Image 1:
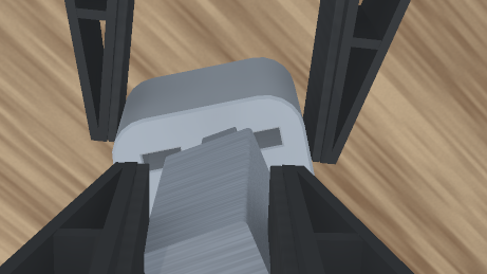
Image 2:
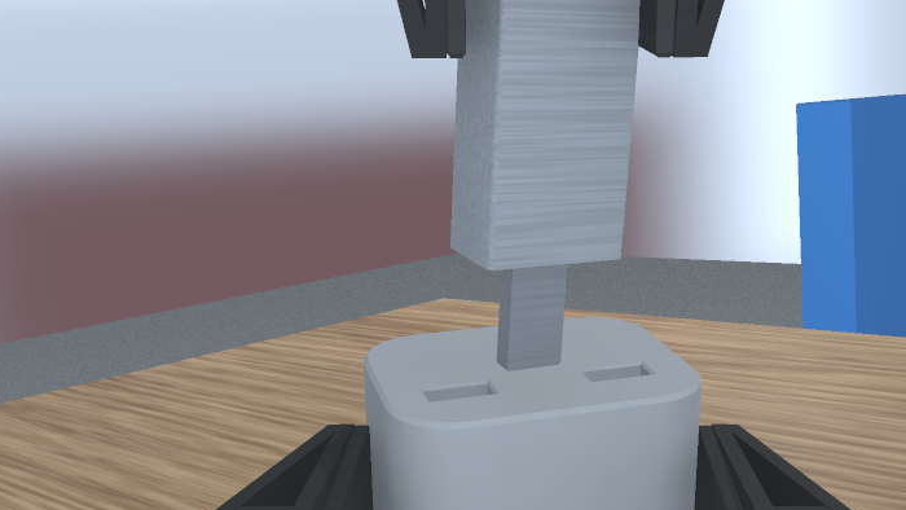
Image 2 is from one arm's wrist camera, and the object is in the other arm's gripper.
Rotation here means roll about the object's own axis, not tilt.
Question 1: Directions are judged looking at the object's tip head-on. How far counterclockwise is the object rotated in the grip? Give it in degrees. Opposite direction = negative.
-23
